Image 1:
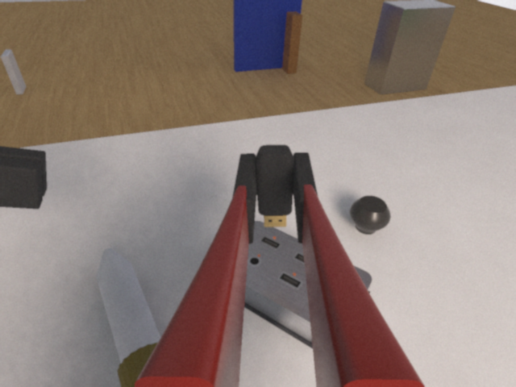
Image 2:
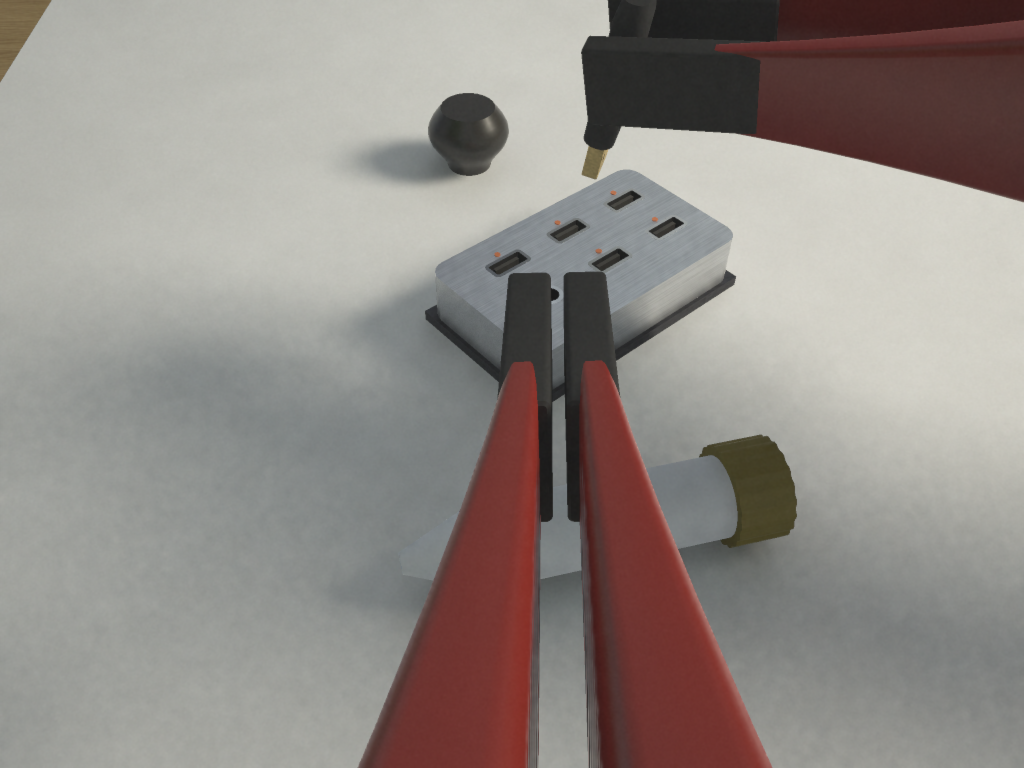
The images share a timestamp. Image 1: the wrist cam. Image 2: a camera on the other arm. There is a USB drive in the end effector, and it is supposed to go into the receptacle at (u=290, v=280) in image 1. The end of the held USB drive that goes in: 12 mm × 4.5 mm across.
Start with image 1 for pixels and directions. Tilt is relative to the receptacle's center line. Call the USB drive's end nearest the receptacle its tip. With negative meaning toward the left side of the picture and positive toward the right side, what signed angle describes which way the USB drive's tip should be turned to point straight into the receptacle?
-3°
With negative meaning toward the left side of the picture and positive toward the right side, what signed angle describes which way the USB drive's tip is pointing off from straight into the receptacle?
+3°
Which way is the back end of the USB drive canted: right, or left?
It's canted left.
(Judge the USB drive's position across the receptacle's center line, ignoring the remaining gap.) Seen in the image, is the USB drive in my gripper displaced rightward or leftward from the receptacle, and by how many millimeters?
Leftward, 12.5 mm
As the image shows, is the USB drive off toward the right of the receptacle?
No
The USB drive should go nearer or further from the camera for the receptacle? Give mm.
Nearer, 3.9 mm.
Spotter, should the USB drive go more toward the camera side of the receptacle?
Yes
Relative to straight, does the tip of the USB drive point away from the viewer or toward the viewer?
away
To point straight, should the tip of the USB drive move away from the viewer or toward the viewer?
toward
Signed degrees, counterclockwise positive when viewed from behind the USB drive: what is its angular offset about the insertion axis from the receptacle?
+32
